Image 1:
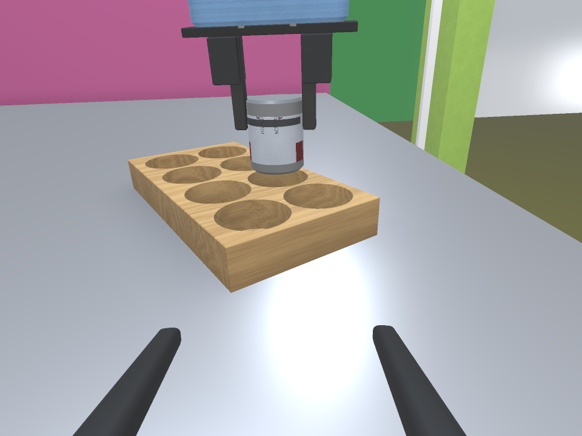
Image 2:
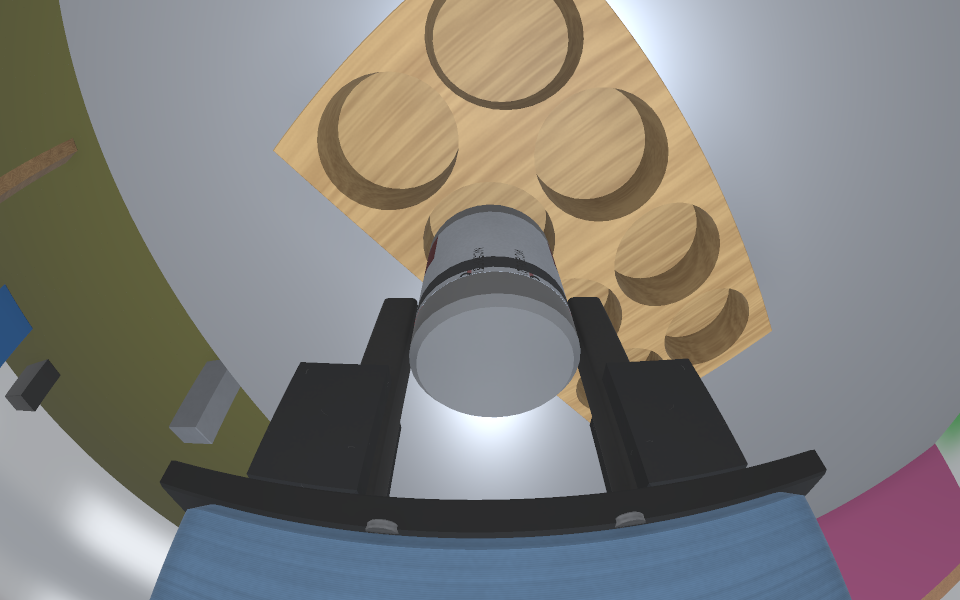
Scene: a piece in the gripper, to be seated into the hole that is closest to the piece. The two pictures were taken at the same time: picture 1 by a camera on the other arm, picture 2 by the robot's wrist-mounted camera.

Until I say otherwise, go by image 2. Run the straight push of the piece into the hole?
Yes. It's lined up and straight, so slide it straight in.

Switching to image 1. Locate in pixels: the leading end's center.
(277, 167)

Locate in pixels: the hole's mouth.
(277, 176)

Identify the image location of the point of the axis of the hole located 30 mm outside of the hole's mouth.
(276, 139)

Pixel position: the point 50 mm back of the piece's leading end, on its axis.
(274, 102)

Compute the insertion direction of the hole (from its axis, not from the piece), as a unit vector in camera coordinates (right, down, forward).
[0.03, 0.91, 0.42]

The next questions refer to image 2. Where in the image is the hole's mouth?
(489, 244)

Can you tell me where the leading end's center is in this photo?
(489, 258)

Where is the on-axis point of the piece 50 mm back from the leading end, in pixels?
(495, 359)

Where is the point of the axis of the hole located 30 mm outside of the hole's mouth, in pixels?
(491, 291)

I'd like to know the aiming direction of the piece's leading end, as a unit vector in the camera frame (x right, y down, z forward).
[-0.01, -0.59, 0.81]

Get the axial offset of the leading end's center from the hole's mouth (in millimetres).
7.7 mm

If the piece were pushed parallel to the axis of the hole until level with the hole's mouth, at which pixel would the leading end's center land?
(489, 247)

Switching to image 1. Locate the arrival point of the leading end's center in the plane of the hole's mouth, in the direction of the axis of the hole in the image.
(278, 176)
